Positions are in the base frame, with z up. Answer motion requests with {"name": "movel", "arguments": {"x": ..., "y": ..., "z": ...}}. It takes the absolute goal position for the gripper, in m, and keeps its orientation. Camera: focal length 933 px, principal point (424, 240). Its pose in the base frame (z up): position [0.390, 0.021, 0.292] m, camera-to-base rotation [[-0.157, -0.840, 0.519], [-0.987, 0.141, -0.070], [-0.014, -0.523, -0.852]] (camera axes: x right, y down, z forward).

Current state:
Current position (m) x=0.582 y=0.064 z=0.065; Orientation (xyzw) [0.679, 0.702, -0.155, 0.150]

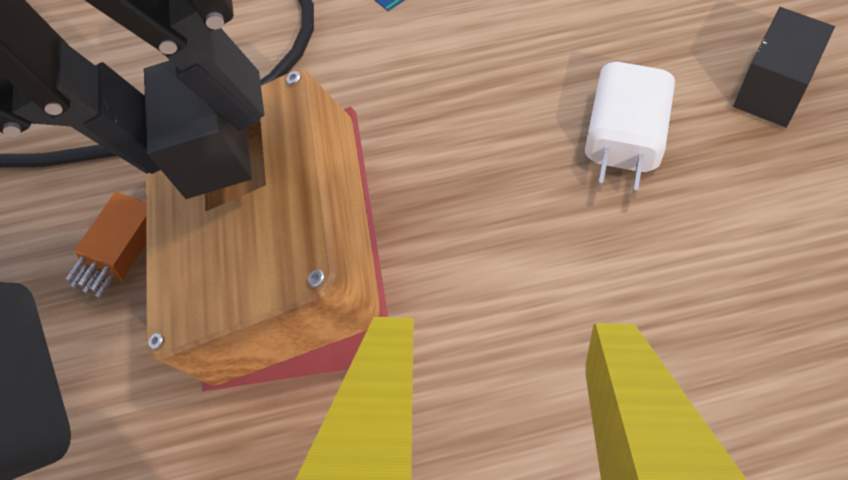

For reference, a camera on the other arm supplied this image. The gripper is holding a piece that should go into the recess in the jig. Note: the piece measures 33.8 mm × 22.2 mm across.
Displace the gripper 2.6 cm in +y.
{"name": "movel", "arguments": {"x": 0.582, "y": 0.090, "z": 0.065}}

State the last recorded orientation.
[0.679, 0.702, -0.155, 0.150]

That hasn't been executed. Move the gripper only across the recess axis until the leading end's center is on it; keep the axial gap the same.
{"name": "movel", "arguments": {"x": 0.586, "y": 0.065, "z": 0.065}}
